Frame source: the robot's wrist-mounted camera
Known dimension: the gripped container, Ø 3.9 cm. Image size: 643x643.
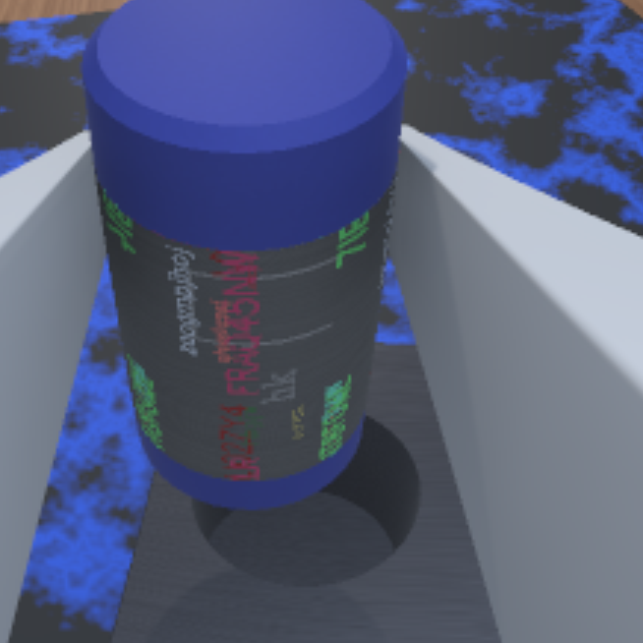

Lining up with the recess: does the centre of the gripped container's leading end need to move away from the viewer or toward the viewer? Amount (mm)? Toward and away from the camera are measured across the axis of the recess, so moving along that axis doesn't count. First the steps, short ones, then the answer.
Bottom at (250,421), recess at (306,488)
Gap along the axis ≈ 19.3 mm
Pushed straight in, it lands at (251,472)
Its miss has a component of 15.2 px away from the viewer
Scale that way ≈ 4.26 px/mm
Offset = 15.2 / 4.26 = 3.6 mm
So: 3.6 mm toward
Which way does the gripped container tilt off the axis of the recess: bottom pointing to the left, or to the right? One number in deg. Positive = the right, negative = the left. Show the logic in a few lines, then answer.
Bottom at (250,421)
50 mm back along its center line: (247,228)
If it were straight, that would be at (246,228)
The difference has a component of 0.3 px to the right
At about 7.25 px/mm, that's 0.3 / 7.25 = 0.0 mm
Its top leans asin(0.0 / 50) = 0° that way
So: 0
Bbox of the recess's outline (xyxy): [191, 401, 419, 586]
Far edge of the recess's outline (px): (306,401)
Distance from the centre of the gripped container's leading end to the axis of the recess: 11.1 mm
